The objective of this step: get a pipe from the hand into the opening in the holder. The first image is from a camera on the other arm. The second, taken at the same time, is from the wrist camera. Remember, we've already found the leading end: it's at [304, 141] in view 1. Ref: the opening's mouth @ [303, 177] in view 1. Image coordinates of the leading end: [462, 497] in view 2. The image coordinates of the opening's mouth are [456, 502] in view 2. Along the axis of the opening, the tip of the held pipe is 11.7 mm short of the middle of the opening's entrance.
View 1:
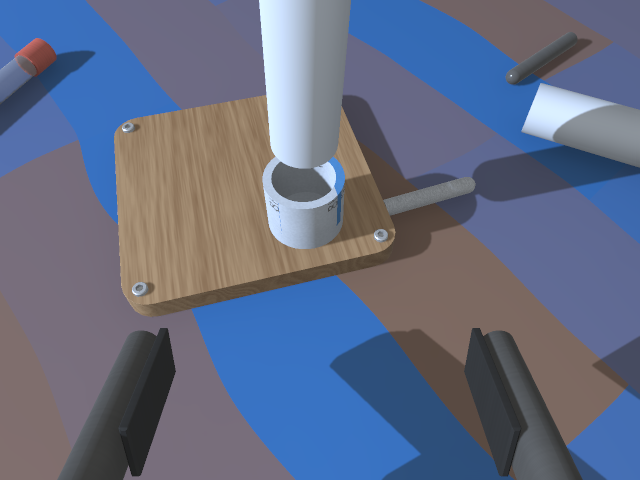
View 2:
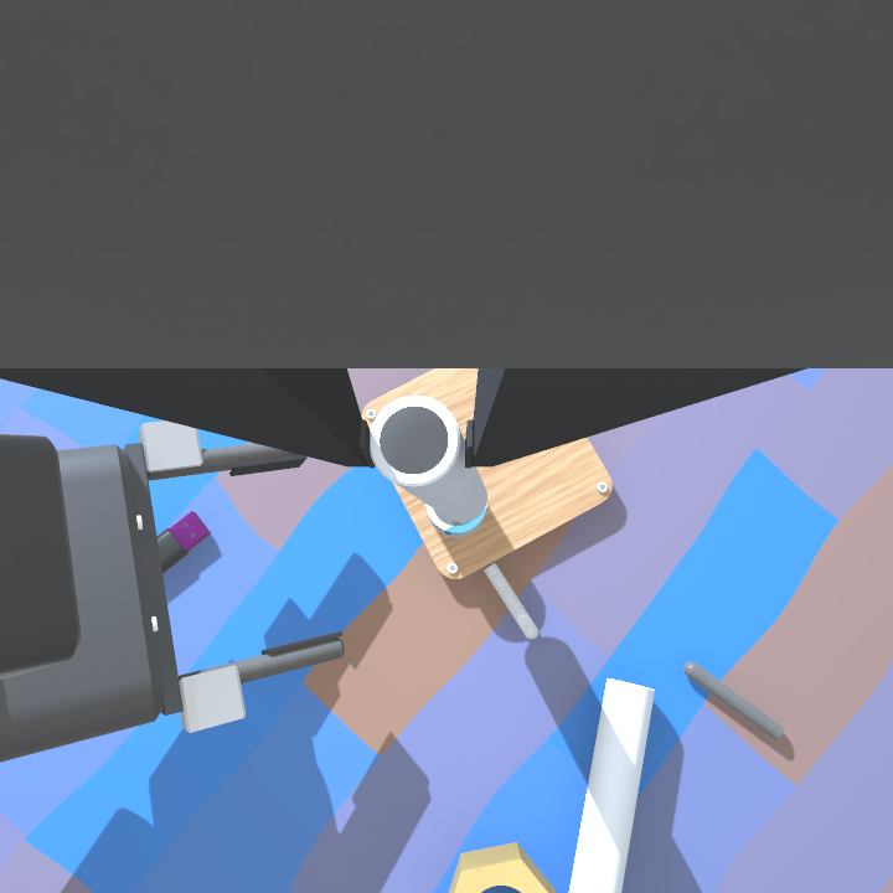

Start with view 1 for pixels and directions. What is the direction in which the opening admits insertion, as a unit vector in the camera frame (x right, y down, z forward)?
[0.01, 0.58, 0.81]

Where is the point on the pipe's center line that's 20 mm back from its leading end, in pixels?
[304, 86]

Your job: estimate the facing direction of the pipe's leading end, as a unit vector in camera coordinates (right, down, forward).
[-0.03, 0.51, 0.86]

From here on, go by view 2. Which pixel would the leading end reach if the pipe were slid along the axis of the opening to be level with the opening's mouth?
[462, 502]

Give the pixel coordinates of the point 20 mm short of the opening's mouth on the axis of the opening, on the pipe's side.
[456, 494]

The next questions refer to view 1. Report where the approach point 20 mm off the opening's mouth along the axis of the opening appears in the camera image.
[301, 124]

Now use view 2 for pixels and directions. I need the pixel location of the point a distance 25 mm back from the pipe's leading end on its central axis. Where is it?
[457, 491]

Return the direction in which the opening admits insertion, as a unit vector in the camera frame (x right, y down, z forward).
[0.02, 0.21, 0.98]

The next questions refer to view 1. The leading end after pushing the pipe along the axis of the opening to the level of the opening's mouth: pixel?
[305, 171]

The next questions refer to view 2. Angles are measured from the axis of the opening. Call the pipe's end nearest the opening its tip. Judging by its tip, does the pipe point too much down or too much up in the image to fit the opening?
up

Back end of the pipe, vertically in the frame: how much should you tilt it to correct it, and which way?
3°, up

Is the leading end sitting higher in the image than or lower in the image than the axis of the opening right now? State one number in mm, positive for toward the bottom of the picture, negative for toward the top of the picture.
0.0
